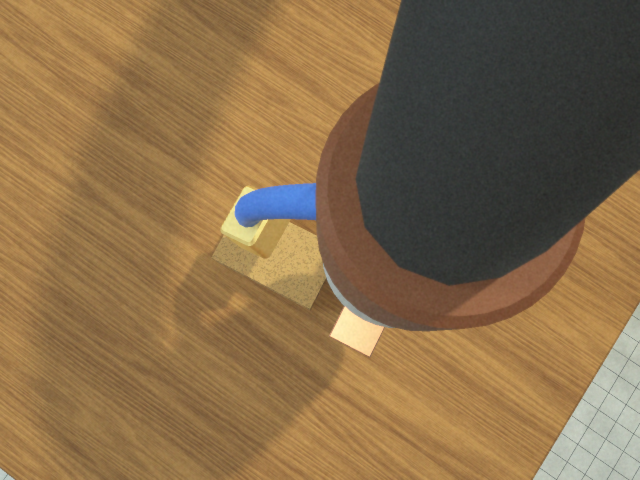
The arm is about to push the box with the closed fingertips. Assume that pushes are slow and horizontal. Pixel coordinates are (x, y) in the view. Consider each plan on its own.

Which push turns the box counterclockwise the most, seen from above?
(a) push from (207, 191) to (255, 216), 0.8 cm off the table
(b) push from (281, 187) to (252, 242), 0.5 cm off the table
(b)
